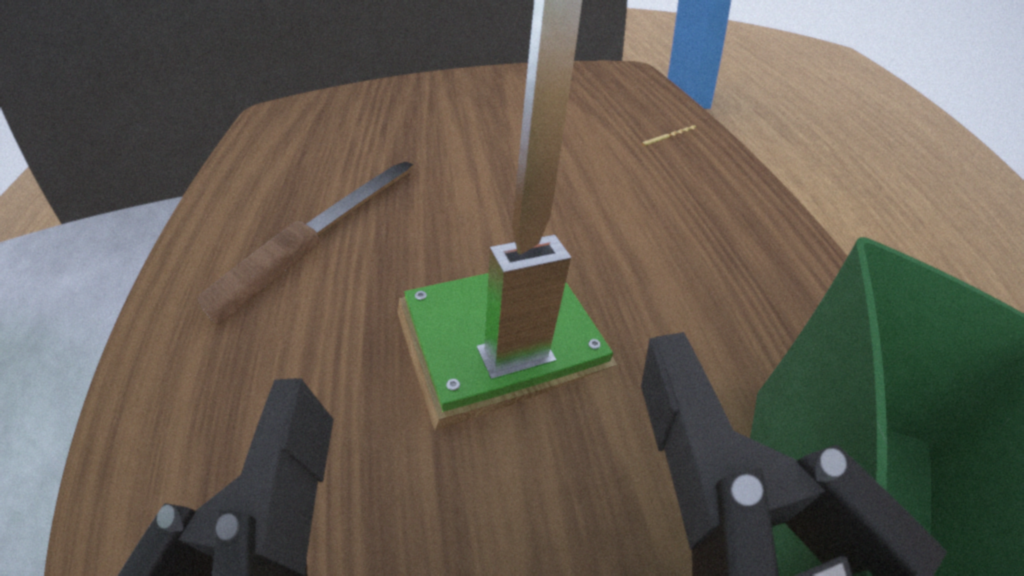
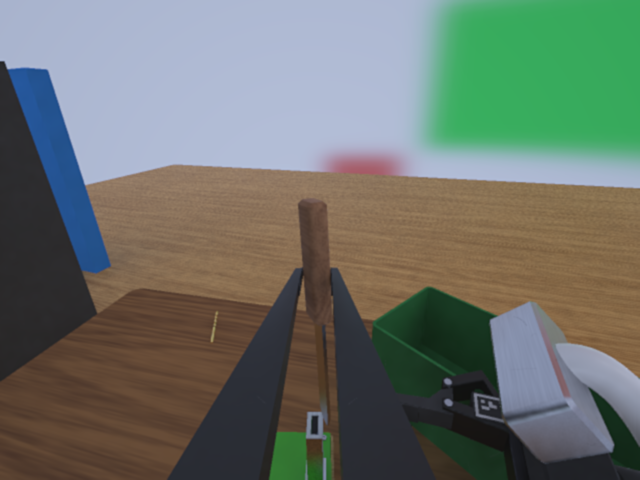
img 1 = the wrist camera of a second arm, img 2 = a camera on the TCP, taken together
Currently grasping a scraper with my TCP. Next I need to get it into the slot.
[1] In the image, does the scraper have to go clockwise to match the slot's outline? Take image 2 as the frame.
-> Yes.
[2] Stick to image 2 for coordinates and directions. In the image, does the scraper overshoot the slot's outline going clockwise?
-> No.
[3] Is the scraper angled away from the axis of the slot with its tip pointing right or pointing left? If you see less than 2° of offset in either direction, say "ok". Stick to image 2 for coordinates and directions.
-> Right
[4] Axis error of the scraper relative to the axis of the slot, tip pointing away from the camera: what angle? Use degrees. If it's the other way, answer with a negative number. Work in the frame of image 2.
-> -1
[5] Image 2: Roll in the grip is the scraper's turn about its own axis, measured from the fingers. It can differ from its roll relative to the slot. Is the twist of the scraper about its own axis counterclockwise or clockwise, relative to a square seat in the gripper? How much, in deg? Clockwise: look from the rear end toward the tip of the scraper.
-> Counterclockwise, 24°
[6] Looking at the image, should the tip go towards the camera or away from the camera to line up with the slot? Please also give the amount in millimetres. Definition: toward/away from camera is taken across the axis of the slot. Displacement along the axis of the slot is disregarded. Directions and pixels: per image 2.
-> Away, 5.1 mm
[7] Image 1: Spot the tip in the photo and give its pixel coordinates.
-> (528, 248)
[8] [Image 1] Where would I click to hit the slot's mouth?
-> (530, 252)
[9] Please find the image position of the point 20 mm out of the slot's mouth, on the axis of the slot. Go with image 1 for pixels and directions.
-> (539, 190)
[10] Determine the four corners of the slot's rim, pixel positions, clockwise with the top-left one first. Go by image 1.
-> (504, 252), (549, 243), (556, 252), (510, 261)
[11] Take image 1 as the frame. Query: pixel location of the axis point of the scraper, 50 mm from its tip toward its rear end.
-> (553, 46)
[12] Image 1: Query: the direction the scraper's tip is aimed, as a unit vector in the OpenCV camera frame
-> [-0.08, 0.75, 0.66]
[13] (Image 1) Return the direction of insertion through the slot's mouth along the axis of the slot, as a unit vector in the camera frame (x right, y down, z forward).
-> [-0.08, 0.71, 0.70]
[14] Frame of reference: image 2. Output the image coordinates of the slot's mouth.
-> (314, 424)
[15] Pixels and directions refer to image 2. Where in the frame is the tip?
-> (325, 421)
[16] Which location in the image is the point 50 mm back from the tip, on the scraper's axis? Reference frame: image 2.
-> (321, 355)
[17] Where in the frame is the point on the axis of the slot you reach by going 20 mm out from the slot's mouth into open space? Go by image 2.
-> (314, 400)
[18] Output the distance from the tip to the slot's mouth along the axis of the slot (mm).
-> 8.4 mm
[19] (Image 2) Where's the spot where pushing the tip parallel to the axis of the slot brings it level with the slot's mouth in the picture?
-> (325, 431)
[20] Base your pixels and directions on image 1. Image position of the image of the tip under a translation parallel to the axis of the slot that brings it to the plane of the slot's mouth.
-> (525, 272)
